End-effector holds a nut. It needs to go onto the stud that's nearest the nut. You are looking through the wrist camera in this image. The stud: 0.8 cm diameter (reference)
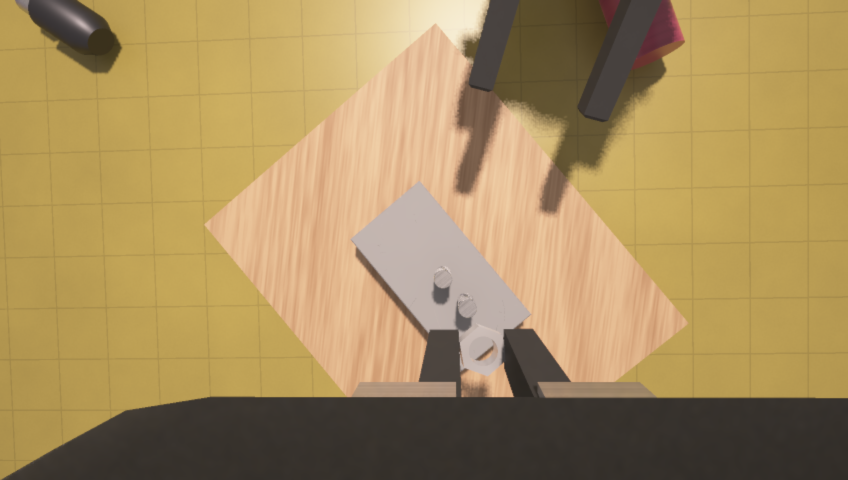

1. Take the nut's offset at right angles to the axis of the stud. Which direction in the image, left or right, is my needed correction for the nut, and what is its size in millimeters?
Left, 1 mm
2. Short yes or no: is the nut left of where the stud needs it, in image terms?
No
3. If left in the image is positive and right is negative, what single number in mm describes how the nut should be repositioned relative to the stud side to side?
+1 mm
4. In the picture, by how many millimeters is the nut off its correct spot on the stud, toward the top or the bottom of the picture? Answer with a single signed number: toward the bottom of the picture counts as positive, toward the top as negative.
+3 mm
